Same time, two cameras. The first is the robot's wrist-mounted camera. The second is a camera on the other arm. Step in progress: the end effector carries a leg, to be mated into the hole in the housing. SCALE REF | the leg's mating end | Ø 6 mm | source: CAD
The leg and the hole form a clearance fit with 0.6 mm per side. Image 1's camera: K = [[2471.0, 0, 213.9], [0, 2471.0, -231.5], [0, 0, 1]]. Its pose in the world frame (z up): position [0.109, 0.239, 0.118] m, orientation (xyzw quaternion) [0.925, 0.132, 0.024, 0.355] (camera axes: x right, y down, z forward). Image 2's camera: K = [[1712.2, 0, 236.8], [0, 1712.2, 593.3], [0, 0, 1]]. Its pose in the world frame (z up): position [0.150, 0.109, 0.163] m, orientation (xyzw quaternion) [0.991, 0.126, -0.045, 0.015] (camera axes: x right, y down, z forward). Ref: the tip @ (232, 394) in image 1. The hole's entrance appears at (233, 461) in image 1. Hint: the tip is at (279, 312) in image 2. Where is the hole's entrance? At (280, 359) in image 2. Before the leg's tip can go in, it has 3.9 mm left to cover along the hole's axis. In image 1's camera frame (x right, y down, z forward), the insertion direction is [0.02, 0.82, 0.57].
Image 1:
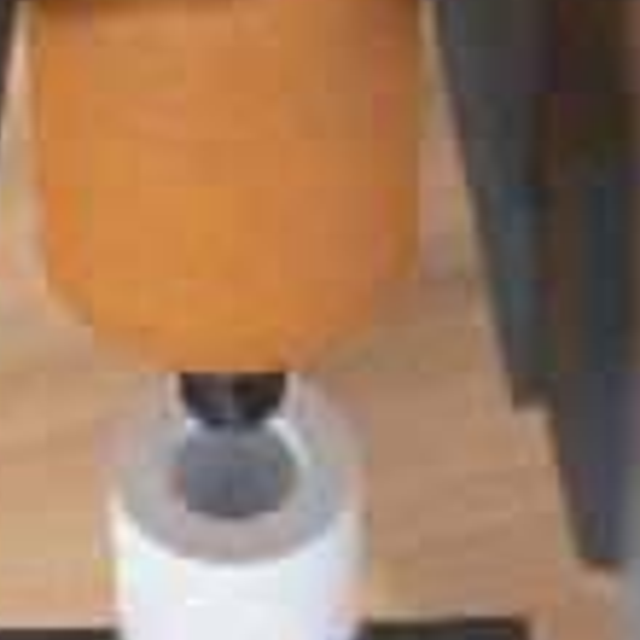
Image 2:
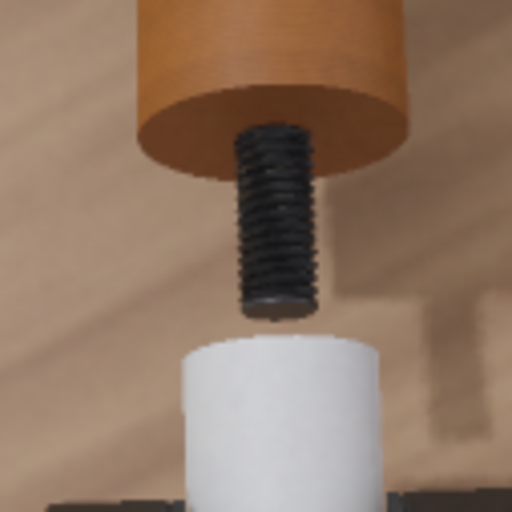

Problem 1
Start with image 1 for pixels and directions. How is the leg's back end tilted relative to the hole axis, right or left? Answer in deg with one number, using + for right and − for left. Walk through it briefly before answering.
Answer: Tip at (232, 394)
20 mm back along its center line: (226, 132)
If it were straight, that would be at (226, 132)
The difference has a component of 0.0 px left
At about 19.52 px/mm, that's 0.0 / 19.52 = 0.0 mm
Its back end leans asin(0.0 / 20) = 0° that way
Final answer: 0

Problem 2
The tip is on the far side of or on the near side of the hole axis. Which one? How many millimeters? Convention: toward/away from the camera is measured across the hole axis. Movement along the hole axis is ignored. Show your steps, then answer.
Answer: Image 1: tip at (232, 394), hole at (233, 461)
Image 2: tip at (279, 312), hole at (280, 359)
Let g be the gap along the axis, d the offset away from image 1's camera, and s the offset to the right in image 1
s ≈ 0.0 mm
In image 1 it looks 3.6 mm out along the axis: 0.63 g + 0.77 d = 3.6
In image 2 it looks 3.5 mm out along the axis: 0.97 g - 0.23 d = 3.5
Solving: g = 4.0 mm, d = 1.4 mm
Final answer: Far side, 1.4 mm
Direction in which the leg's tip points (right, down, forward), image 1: [0.02, 0.82, 0.57]
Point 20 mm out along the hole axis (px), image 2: (272, 90)
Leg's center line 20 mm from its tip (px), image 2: (270, 47)
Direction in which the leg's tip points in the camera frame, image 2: [0.03, 0.99, -0.10]
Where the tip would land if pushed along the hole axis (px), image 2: (281, 364)
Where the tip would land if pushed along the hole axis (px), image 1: (233, 440)

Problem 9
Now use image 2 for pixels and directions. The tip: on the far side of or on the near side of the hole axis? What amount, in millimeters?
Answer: Far side, 1.5 mm

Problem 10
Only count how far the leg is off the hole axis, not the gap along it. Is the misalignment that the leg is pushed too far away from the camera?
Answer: Yes
